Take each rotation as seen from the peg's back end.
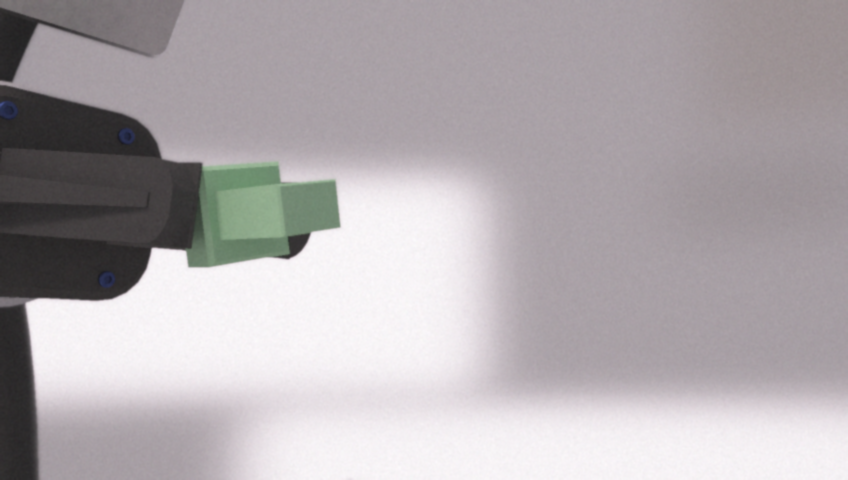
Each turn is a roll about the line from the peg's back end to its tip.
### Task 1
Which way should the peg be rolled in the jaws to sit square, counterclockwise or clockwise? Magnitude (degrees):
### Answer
counterclockwise, 13.3 degrees

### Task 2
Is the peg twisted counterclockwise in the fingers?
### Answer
no
